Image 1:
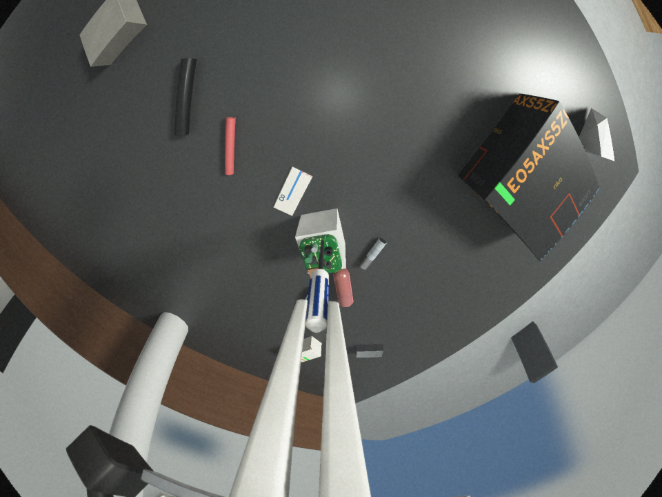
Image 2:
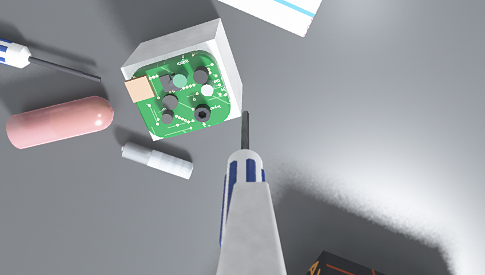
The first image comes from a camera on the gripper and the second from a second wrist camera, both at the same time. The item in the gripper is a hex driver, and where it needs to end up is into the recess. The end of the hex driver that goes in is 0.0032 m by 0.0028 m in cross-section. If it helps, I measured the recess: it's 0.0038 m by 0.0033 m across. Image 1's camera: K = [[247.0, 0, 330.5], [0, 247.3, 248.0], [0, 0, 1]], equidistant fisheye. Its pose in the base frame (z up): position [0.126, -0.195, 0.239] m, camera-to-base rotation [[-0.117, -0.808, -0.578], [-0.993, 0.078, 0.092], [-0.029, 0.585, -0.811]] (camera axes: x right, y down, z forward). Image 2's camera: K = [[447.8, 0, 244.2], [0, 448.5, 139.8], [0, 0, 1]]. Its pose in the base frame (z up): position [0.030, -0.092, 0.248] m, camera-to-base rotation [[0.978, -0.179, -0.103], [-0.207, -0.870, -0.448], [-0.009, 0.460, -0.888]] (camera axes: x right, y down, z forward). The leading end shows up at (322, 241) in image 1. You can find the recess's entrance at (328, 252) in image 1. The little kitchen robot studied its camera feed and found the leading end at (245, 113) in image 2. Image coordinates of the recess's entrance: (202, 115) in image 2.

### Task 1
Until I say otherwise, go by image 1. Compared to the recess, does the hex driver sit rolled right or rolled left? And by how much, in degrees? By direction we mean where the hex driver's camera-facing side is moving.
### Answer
Unclear from this view: somewhere between 13 degrees left and 25 degrees right. A closer look or another angle would help.
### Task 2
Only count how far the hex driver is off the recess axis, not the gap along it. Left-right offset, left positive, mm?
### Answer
6 mm
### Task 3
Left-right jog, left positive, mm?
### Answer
-6 mm
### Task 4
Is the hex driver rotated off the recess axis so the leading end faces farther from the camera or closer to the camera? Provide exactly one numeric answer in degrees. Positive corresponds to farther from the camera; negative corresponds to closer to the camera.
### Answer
0
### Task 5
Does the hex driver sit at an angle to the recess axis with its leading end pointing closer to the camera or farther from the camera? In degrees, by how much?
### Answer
0 degrees
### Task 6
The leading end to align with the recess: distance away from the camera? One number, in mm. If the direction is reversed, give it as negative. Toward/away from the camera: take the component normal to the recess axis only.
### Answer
20
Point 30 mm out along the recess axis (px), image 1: (327, 274)
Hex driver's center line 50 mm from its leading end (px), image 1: (319, 282)
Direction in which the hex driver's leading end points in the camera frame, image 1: [0.02, -0.58, 0.81]
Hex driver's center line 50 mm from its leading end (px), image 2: (244, 174)
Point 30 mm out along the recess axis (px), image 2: (195, 145)
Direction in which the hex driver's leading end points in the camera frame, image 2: [0.01, -0.47, 0.88]
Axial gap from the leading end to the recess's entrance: 12 mm
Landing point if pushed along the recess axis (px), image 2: (245, 102)
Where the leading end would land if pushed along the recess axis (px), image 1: (323, 233)
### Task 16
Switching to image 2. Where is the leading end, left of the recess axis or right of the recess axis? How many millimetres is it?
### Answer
Right, 19 mm
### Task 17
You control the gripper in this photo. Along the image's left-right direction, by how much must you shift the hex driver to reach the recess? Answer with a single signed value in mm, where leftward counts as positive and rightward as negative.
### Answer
+19 mm
